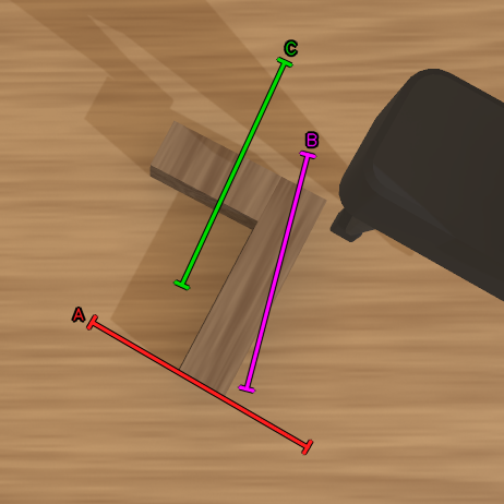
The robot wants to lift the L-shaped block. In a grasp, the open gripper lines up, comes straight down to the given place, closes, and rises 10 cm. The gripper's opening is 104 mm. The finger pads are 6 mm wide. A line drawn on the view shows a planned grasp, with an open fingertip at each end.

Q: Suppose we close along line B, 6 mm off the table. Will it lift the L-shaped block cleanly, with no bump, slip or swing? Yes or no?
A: No
